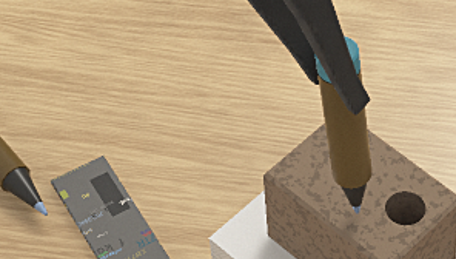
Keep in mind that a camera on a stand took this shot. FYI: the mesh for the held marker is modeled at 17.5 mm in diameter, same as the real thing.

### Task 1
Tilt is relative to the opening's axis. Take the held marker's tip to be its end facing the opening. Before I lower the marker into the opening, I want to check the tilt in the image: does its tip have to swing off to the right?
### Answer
No
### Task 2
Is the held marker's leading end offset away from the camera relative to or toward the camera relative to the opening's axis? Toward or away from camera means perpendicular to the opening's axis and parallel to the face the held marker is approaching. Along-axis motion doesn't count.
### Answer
Toward
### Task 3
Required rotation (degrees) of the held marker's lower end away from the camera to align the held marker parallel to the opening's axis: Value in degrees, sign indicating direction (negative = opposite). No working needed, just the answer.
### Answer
2
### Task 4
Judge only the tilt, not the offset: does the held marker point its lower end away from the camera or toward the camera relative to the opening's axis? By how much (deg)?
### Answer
Toward, 2 degrees
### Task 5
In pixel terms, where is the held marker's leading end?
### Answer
(357, 212)
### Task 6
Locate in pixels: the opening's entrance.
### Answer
(405, 208)
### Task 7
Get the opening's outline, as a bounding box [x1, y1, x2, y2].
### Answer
[385, 191, 425, 225]
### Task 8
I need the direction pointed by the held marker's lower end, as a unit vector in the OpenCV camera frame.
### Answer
[0.05, 0.63, 0.78]
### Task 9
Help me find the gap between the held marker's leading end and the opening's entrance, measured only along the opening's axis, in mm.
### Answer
1 mm
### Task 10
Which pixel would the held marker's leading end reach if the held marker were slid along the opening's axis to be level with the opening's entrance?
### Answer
(357, 213)
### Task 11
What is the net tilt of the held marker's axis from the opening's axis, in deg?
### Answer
5 degrees
